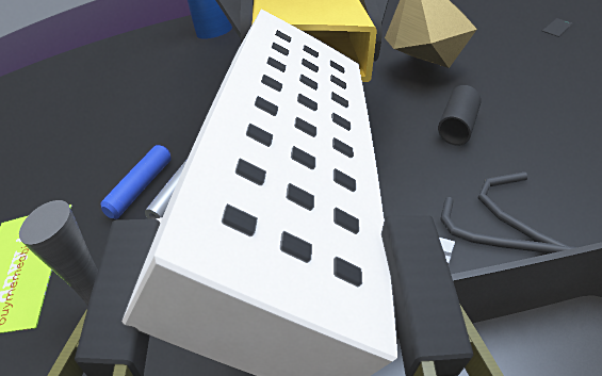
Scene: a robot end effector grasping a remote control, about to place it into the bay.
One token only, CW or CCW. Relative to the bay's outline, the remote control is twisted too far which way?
CW

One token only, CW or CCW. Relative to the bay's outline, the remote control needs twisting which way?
CCW

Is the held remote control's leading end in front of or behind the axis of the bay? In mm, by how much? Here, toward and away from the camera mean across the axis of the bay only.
in front, 2 mm

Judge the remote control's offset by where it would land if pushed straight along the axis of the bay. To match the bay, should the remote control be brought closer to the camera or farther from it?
Farther

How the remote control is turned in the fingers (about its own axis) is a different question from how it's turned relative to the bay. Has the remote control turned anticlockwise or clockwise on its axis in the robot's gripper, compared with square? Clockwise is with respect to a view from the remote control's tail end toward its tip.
clockwise

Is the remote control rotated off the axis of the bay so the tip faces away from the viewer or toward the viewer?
away

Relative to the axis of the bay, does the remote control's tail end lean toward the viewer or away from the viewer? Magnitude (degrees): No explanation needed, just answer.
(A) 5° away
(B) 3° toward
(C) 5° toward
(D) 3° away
C

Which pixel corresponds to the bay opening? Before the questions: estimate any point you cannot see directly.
x=314, y=53

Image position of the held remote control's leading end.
x=298, y=55

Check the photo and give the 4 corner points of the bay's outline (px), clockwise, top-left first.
x=258, y=30, x=370, y=32, x=365, y=76, x=259, y=76

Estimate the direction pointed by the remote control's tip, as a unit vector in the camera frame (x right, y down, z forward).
[0.12, -0.71, 0.69]

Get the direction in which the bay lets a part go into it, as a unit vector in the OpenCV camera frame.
[0.01, -0.77, 0.64]

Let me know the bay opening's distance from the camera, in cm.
16.2 cm

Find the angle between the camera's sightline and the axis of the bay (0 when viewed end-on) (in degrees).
25°

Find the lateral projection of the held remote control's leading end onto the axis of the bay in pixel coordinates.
x=315, y=57
